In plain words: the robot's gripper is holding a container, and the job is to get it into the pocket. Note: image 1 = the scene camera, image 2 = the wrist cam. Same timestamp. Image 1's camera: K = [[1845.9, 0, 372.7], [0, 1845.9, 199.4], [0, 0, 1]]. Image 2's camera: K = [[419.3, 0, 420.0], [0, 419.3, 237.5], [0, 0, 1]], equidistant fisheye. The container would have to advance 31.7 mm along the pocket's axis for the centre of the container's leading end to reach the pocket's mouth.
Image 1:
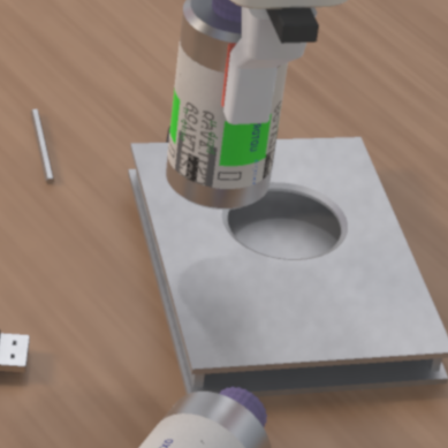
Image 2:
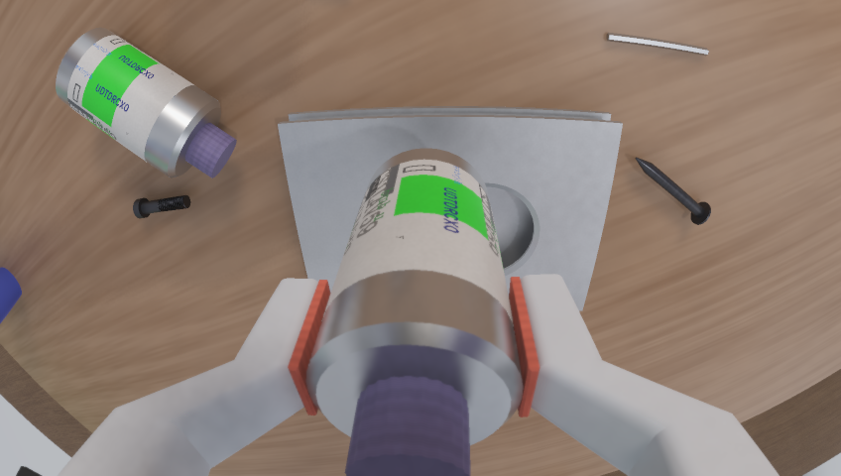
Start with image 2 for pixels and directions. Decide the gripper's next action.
Move the container 16.7 mm right and 31.9 mm farther from the camera. Then push it straight in.
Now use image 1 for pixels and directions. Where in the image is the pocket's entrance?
(285, 220)
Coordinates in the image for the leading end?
(217, 181)
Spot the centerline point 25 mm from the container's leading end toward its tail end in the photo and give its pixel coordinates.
(225, 116)
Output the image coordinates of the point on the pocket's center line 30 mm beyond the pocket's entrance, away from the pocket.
(296, 148)
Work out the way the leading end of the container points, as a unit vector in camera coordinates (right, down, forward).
[-0.15, 0.80, 0.59]
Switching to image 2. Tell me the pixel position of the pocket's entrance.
(482, 235)
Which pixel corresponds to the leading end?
(427, 203)
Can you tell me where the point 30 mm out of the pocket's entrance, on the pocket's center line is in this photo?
(490, 287)
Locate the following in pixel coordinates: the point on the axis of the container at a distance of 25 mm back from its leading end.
(423, 257)
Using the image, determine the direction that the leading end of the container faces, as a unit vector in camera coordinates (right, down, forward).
[0.05, -0.54, 0.84]
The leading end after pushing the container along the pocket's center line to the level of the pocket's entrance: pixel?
(430, 158)
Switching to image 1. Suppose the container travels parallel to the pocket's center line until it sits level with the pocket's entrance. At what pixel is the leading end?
(207, 259)
